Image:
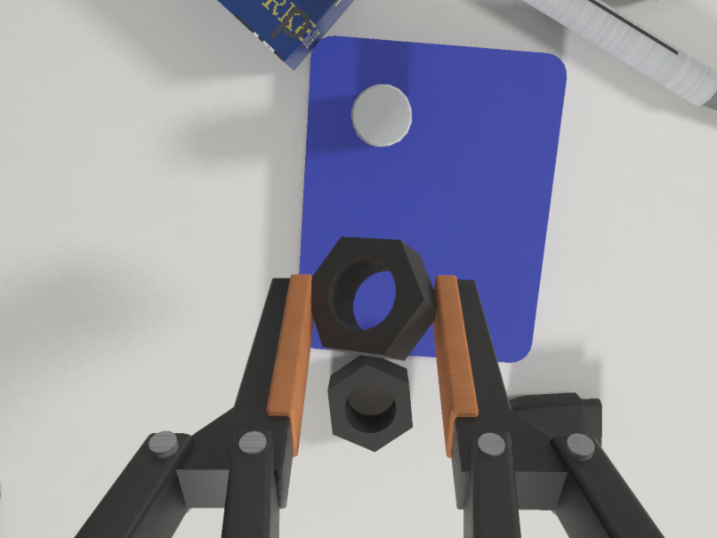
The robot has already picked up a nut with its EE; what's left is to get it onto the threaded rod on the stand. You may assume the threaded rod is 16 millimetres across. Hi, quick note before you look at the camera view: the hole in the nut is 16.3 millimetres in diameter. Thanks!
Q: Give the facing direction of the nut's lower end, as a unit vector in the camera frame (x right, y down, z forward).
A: [0.38, 0.22, 0.90]
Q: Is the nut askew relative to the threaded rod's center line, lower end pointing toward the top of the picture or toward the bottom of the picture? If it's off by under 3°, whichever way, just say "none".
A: down
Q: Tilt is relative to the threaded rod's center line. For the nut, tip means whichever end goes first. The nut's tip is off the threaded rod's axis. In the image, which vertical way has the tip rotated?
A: Down
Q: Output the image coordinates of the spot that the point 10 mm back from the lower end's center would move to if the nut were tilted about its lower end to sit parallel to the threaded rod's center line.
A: [384, 315]
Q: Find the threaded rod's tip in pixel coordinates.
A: [381, 115]
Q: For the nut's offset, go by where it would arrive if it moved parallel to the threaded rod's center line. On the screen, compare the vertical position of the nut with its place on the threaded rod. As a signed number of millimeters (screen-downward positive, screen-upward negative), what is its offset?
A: +45.0 mm
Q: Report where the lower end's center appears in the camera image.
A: [384, 304]
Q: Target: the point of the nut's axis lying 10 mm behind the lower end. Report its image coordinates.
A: [367, 296]
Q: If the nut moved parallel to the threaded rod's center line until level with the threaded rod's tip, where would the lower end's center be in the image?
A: [383, 286]
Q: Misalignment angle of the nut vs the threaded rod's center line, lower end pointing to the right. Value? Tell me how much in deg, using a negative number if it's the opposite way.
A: +23
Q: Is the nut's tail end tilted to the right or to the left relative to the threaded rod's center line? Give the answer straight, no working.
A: left
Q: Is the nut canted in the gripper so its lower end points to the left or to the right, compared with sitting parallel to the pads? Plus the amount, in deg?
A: right, 23°
